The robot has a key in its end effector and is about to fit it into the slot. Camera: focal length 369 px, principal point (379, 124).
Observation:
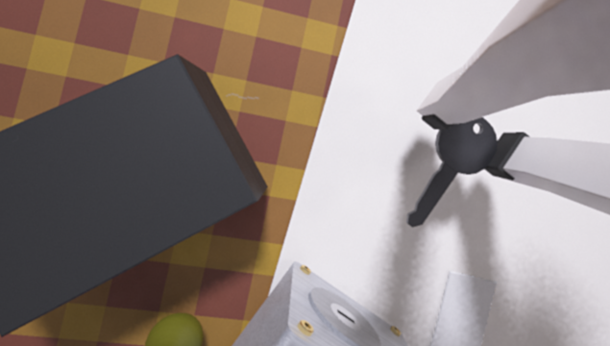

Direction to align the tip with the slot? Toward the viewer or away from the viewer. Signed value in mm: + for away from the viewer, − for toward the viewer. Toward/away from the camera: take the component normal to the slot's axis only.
-0.1
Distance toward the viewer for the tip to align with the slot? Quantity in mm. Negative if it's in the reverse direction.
0.1
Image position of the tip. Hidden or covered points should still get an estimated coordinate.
(409, 225)
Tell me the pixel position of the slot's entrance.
(345, 316)
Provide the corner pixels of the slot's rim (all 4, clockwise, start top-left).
(336, 309), (353, 320), (354, 324), (337, 312)
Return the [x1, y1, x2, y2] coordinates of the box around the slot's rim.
[336, 309, 354, 324]
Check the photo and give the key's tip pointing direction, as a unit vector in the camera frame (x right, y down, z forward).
[-0.59, 0.80, -0.13]
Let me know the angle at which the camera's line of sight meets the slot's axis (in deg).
73.3°
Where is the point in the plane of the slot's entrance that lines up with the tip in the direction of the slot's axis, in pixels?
(345, 316)
